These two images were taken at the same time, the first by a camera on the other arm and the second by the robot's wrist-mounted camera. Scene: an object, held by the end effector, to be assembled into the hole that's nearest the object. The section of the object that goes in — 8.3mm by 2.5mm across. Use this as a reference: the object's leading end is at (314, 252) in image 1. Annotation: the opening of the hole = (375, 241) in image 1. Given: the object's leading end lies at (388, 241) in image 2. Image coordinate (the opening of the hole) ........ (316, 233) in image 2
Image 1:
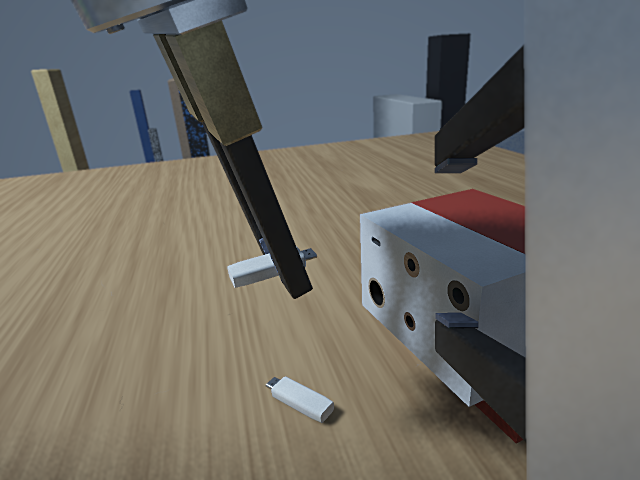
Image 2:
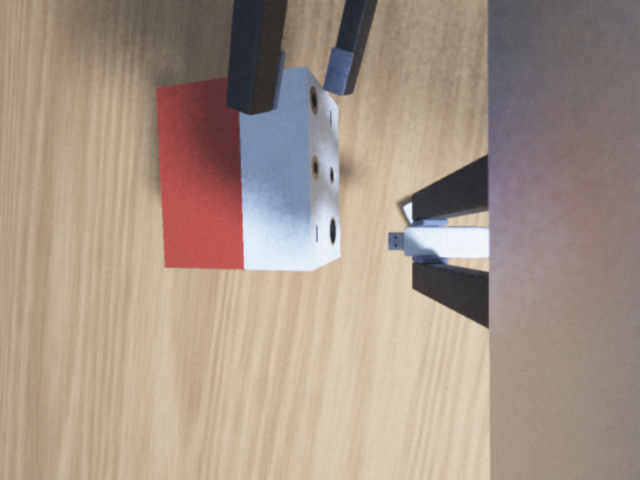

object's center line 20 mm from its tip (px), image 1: (276, 263)
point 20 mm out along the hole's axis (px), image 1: (341, 250)
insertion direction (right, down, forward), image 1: [0.90, -0.22, 0.37]
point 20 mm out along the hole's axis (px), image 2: (358, 233)
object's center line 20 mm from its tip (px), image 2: (434, 241)
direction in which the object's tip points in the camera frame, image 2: [-0.97, 0.00, 0.24]
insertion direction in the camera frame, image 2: [-0.96, 0.00, 0.28]
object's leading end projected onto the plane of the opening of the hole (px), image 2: (316, 241)
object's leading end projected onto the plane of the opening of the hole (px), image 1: (372, 238)
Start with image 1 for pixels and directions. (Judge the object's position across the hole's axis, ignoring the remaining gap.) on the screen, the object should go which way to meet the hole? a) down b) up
a
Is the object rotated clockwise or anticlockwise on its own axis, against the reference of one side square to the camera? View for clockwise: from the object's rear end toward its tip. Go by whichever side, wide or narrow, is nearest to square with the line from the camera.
clockwise
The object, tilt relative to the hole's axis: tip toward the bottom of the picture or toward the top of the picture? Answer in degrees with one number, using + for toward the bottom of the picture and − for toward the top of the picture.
-2
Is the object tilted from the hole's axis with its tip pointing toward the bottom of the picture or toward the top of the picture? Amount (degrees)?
2° up
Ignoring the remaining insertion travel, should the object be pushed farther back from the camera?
No.
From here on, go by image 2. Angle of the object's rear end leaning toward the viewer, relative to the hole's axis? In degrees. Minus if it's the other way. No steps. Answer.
-3
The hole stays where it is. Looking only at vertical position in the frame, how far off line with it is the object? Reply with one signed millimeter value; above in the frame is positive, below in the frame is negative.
-4 mm
